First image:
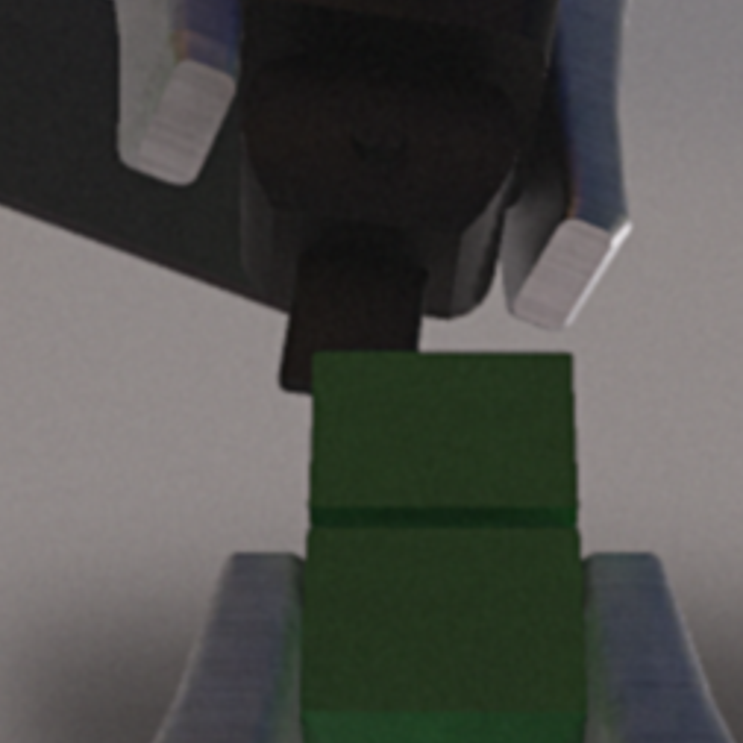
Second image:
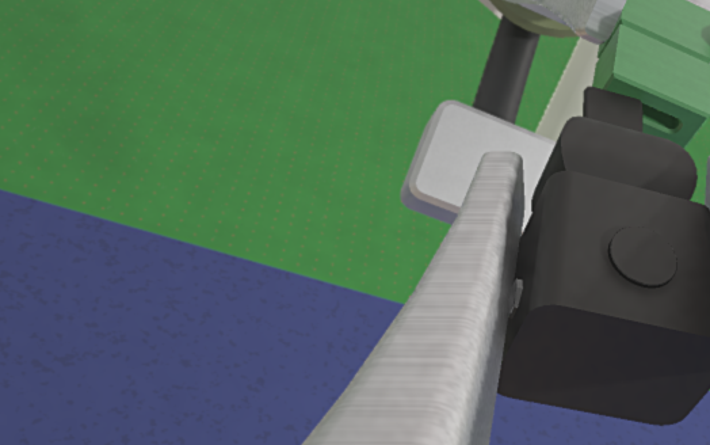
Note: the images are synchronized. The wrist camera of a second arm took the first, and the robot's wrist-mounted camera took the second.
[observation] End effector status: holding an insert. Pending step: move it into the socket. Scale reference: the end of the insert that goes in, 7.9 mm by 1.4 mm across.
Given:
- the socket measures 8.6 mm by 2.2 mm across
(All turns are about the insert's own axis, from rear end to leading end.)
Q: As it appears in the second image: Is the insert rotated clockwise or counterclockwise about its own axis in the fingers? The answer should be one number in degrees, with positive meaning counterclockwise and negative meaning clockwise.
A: -20
